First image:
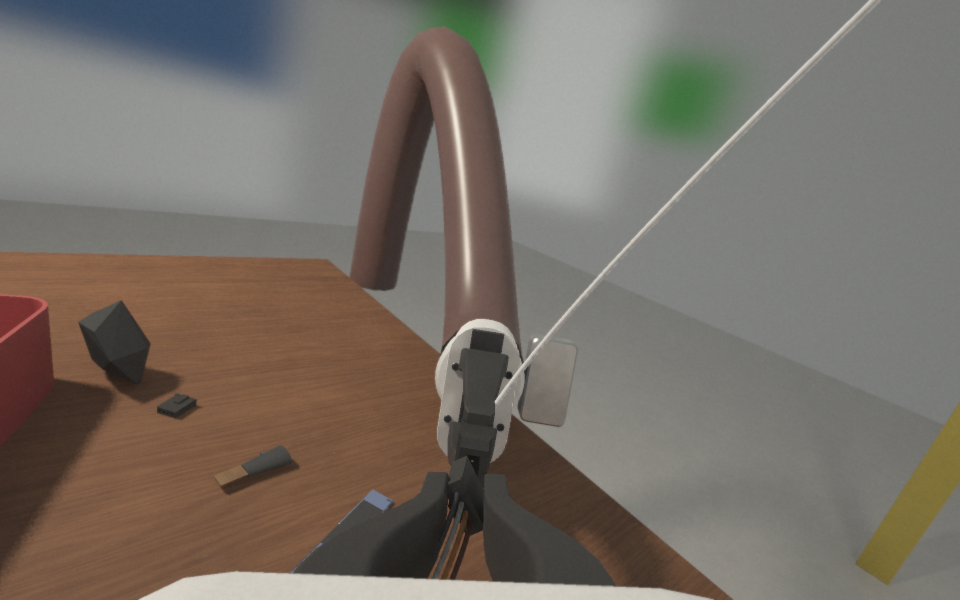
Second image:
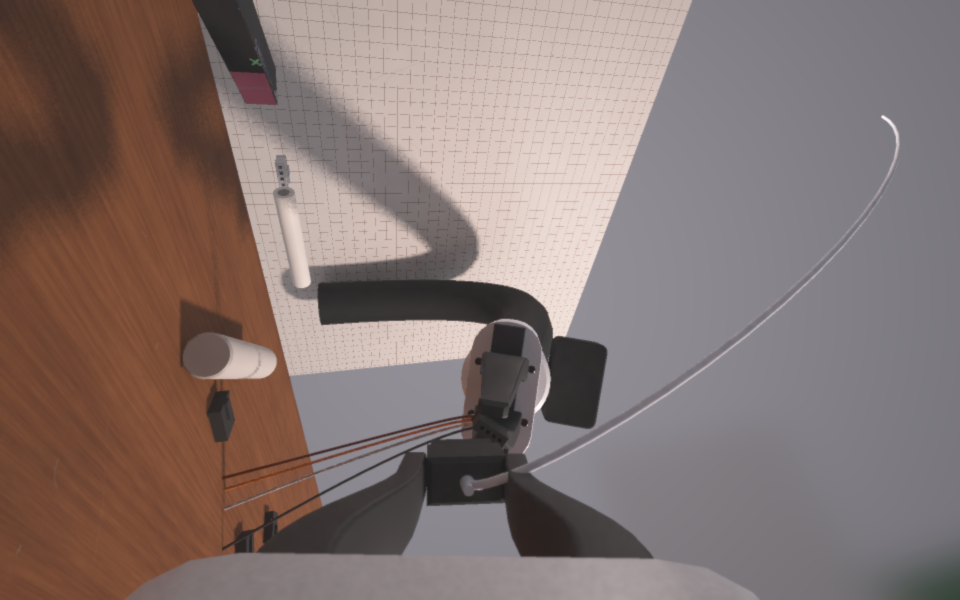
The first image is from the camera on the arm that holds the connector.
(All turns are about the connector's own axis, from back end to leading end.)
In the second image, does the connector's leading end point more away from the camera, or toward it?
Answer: toward

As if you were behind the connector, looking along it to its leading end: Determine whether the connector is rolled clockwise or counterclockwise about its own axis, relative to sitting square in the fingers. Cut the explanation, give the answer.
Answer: counterclockwise
